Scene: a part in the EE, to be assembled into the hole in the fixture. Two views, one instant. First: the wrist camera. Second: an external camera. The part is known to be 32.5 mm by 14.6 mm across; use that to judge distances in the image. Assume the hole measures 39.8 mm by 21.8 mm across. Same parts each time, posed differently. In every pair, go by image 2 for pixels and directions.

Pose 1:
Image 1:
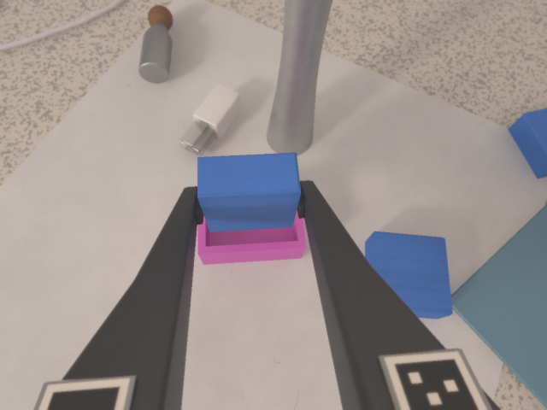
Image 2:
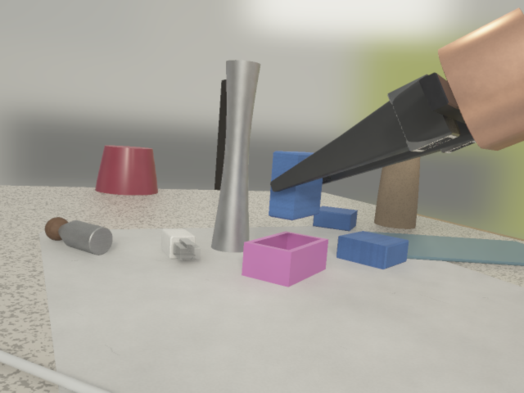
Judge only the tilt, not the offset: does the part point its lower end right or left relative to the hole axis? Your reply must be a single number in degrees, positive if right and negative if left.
0
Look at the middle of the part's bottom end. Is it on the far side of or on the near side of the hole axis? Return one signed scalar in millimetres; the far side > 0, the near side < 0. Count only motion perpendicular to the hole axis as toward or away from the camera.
-1.1
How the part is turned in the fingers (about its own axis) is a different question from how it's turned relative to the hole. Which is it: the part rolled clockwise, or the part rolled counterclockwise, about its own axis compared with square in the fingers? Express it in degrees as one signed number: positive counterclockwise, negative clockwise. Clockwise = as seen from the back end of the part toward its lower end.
0
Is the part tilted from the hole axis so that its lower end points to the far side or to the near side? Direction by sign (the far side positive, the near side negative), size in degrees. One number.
0
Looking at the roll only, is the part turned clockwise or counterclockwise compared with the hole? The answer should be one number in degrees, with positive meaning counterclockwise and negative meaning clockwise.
0

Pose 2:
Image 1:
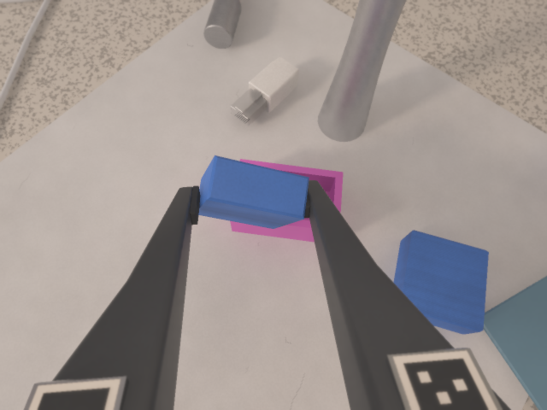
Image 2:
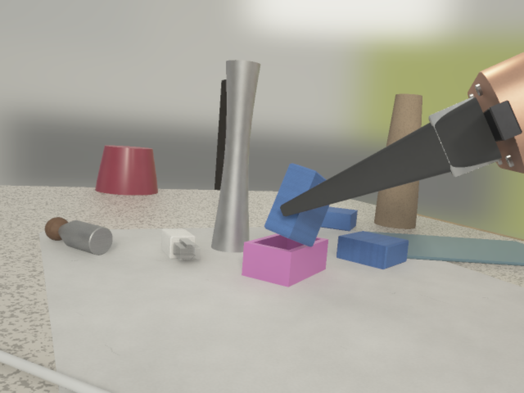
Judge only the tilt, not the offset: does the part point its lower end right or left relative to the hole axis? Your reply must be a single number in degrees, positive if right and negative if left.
-17
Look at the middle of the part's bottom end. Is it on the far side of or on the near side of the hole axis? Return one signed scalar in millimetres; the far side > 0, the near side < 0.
-22.4
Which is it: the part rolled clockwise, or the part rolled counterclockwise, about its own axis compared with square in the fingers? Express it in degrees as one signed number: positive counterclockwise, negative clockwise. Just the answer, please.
-12
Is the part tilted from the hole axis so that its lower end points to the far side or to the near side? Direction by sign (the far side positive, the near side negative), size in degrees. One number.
-11
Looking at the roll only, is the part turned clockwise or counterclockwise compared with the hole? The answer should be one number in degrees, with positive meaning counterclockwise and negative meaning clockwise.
1

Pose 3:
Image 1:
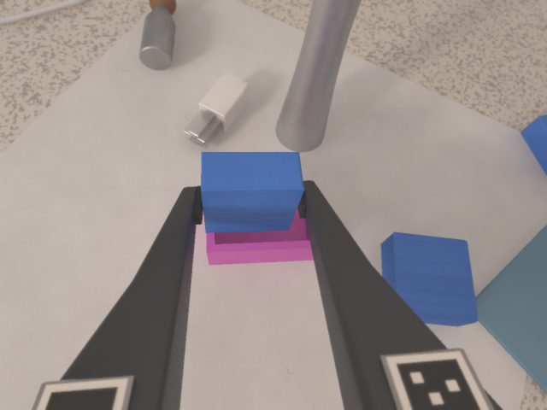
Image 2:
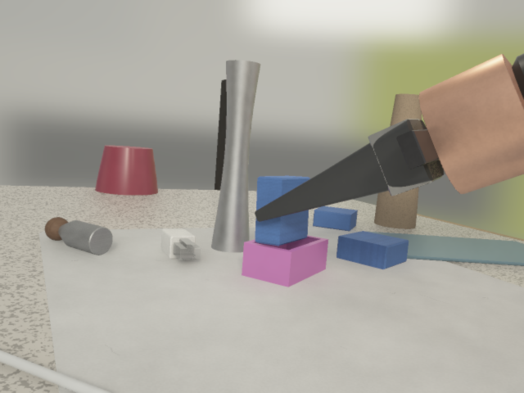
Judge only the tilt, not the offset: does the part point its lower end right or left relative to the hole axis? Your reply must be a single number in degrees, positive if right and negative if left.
2
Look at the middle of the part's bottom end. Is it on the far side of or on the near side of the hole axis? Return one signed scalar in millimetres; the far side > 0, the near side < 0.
-6.1
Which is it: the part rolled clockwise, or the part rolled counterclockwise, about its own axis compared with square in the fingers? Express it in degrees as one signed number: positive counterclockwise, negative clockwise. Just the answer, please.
0
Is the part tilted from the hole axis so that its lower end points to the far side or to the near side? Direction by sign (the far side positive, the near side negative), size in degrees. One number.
-2
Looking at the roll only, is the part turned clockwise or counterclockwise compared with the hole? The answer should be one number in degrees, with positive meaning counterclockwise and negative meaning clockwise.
0
